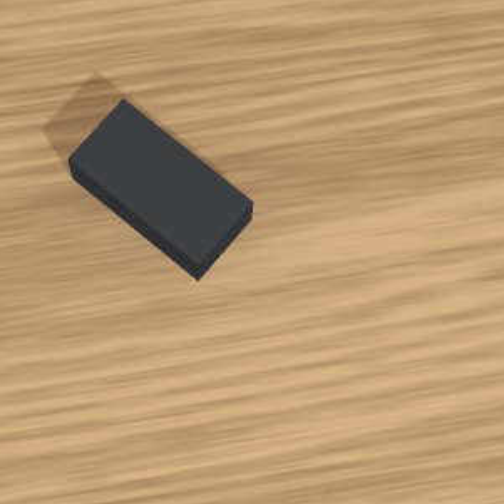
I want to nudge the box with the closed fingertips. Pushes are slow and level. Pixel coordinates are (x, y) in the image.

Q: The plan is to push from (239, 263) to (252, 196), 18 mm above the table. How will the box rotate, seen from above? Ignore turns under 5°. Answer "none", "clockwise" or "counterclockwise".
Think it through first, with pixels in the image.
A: In the image, it goes mostly up.
The center of mass is at (160, 189).
The push's line passes right of the center of mass.
Pushing up, right of the center of mass, turns it counterclockwise.
Answer: counterclockwise
